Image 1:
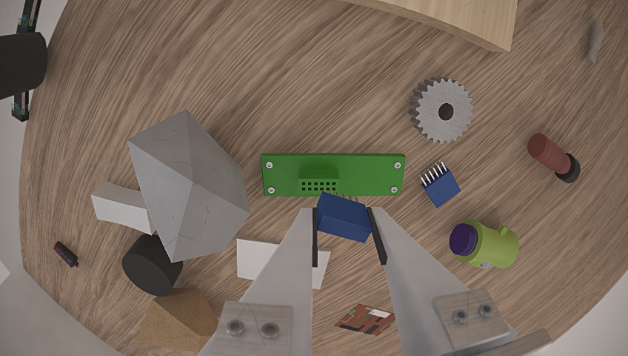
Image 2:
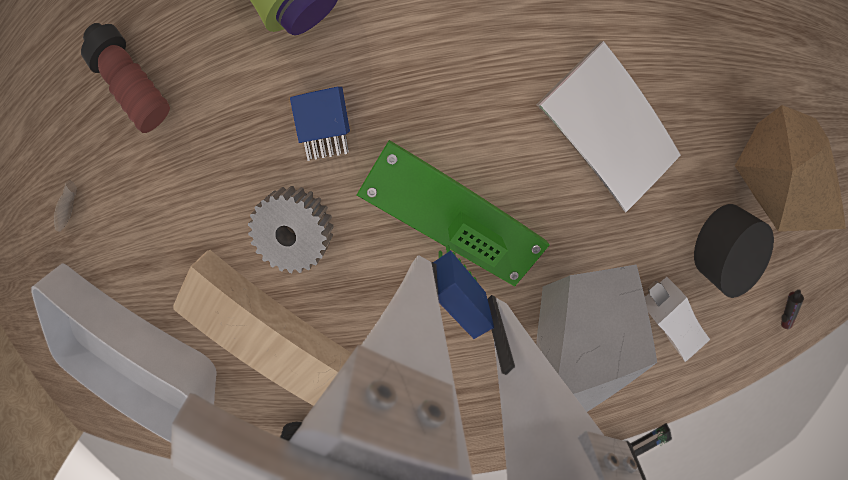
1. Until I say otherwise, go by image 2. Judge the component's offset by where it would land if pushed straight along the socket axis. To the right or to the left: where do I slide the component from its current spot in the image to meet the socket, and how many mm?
To the right, 10.3 mm

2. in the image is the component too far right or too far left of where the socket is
too far left

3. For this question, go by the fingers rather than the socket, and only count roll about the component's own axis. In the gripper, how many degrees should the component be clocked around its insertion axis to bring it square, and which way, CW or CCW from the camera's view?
20° CCW

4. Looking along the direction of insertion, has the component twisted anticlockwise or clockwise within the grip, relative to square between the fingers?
clockwise

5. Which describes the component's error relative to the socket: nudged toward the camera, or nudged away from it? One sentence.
It's nudged toward the camera.

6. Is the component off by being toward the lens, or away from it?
Toward the lens, 4.4 mm.

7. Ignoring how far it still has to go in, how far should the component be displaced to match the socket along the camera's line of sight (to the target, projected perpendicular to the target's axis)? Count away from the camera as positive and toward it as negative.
+4.4 mm

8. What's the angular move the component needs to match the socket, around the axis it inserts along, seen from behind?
20 degrees counterclockwise

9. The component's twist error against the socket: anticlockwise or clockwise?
The twist error is clockwise.
